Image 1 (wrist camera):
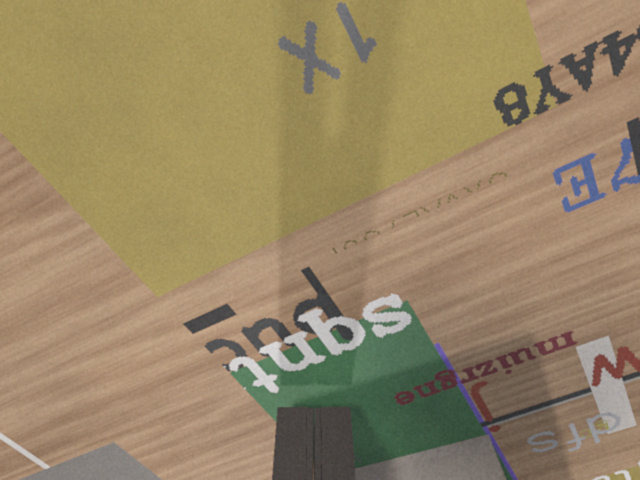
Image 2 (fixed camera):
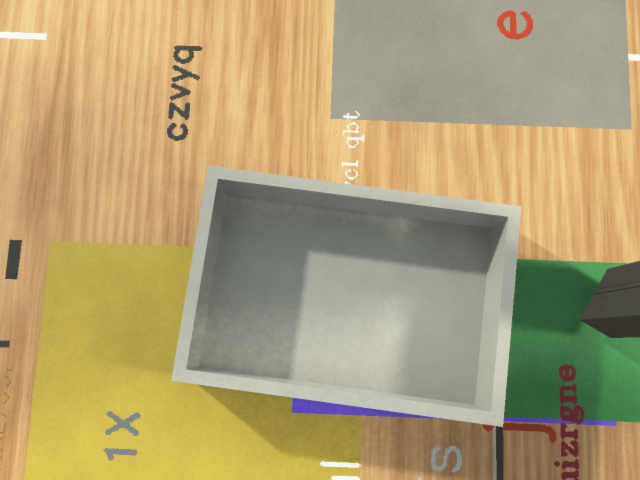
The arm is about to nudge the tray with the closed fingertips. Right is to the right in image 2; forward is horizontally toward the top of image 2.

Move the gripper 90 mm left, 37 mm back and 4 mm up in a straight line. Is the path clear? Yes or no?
No
